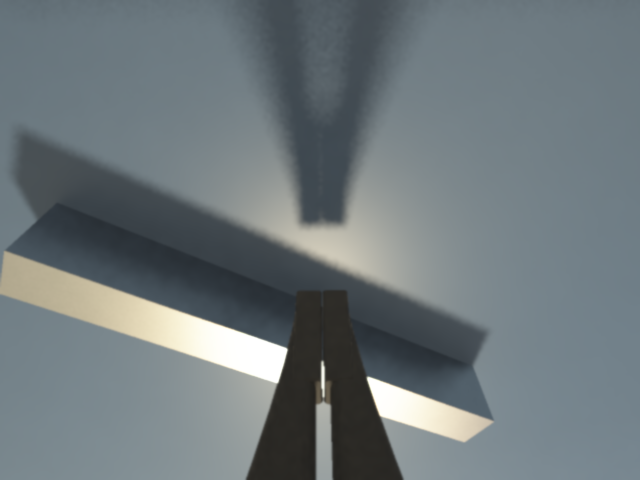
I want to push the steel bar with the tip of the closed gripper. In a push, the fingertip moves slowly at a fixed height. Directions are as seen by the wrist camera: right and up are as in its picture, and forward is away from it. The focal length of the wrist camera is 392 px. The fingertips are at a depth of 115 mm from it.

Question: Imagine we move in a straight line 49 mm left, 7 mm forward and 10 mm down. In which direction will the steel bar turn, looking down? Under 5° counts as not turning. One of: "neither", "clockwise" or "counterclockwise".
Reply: counterclockwise

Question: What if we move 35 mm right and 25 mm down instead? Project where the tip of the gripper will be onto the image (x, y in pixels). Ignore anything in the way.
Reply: (442, 388)
